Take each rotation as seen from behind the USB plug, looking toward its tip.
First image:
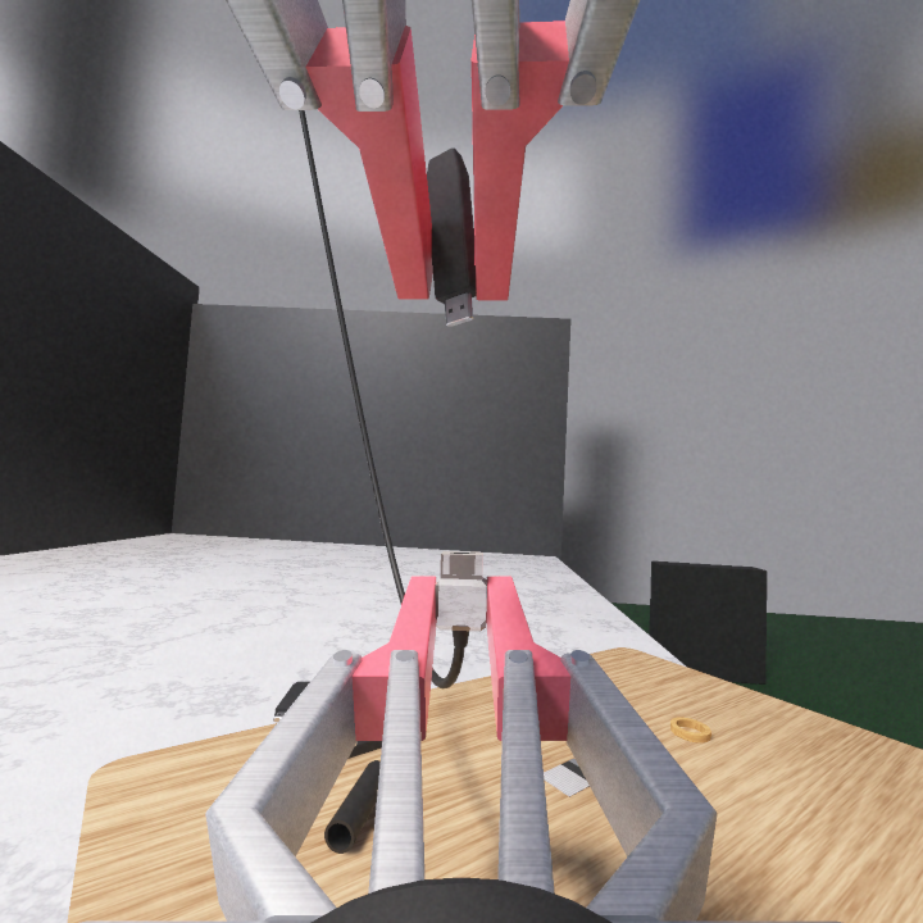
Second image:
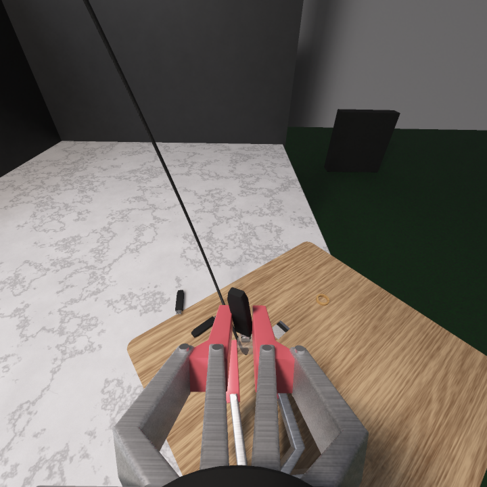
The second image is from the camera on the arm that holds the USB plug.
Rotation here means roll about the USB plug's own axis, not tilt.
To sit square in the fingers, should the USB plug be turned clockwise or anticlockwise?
anticlockwise

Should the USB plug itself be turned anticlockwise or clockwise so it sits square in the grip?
anticlockwise
